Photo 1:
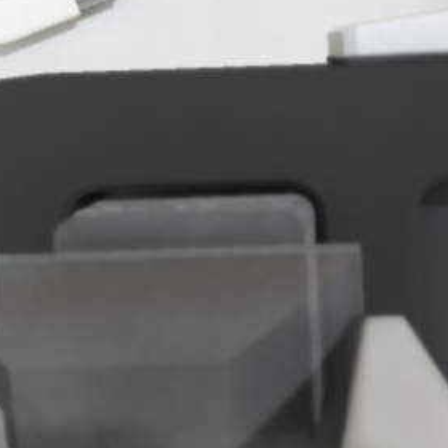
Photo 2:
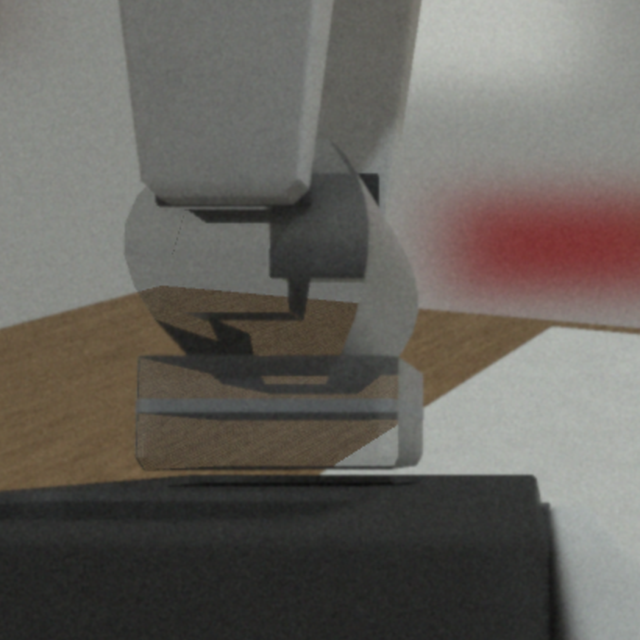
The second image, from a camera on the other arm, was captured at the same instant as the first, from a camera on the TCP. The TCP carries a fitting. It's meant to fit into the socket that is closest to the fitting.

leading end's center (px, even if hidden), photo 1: (207, 305)
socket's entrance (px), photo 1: (199, 312)
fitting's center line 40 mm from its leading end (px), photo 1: (125, 425)
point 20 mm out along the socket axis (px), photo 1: (164, 361)
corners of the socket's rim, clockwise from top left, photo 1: (62, 192), (318, 184), (330, 427), (84, 435)
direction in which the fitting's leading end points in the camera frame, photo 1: [0.00, -0.15, 0.99]
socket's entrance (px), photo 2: (286, 480)
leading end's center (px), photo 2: (294, 467)
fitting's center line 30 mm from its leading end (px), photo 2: (298, 241)
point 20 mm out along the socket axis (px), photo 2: (289, 330)
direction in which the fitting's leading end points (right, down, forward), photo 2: [0.00, 1.00, -0.08]
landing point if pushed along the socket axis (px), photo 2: (293, 481)
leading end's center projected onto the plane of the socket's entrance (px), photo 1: (209, 302)

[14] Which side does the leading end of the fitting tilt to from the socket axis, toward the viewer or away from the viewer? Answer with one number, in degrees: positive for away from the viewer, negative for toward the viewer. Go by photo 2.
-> 0

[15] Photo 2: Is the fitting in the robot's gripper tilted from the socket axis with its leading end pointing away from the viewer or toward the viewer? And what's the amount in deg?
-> 0°

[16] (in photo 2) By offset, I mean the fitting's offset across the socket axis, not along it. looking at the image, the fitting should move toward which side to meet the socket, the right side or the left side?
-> the left side

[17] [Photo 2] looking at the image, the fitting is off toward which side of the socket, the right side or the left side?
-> the right side

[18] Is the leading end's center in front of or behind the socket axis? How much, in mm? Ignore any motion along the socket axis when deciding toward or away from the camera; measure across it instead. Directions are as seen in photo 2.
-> in front, 1.9 mm

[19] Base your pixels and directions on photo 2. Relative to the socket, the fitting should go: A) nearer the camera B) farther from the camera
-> B
